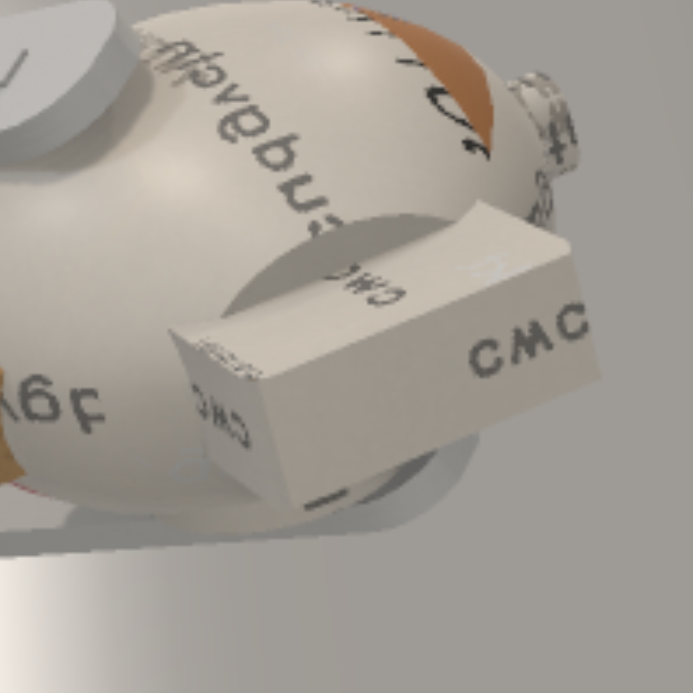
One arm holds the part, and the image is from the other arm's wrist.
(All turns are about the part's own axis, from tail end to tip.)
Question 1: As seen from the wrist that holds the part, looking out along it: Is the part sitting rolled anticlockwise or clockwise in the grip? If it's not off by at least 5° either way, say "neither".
Anticlockwise

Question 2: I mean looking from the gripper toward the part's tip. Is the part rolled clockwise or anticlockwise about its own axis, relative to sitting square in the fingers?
Anticlockwise

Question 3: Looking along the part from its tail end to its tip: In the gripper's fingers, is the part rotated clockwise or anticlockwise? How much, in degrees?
Anticlockwise, 25°

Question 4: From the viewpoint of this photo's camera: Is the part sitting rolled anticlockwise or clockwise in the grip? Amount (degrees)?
Clockwise, 25°

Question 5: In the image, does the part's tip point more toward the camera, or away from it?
Toward
